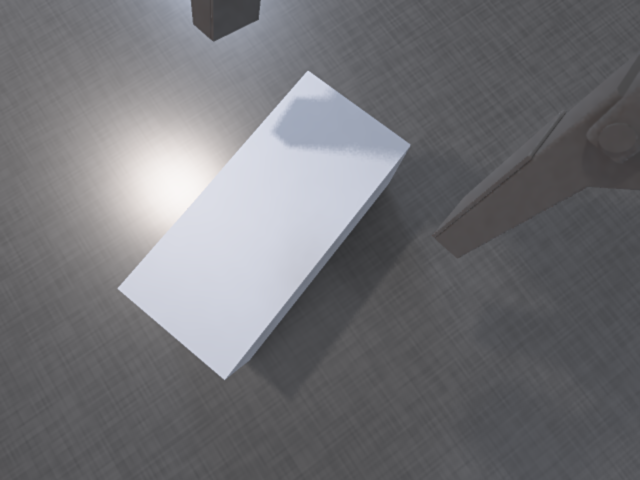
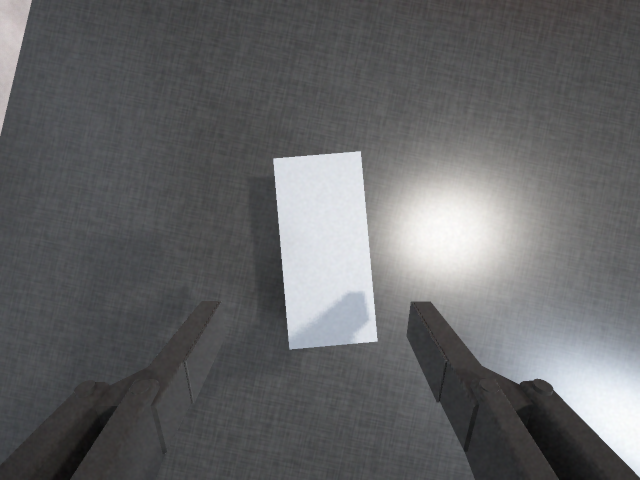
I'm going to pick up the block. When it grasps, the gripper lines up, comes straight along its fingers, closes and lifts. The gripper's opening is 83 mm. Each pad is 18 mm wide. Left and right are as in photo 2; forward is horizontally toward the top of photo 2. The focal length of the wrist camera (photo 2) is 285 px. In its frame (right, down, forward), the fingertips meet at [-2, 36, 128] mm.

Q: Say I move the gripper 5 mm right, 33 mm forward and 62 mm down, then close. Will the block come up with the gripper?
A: Yes
